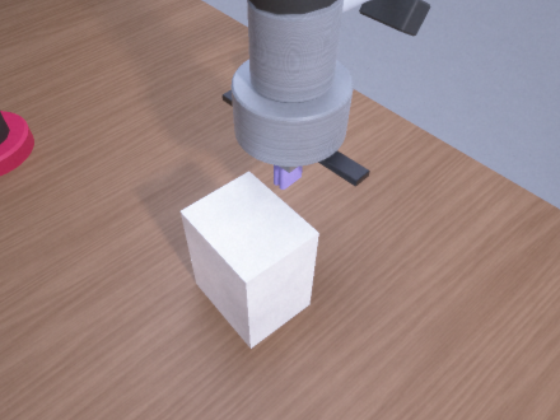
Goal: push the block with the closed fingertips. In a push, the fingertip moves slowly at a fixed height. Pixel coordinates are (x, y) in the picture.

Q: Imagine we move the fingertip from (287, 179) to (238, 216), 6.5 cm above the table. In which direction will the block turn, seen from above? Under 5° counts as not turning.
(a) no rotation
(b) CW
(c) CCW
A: c
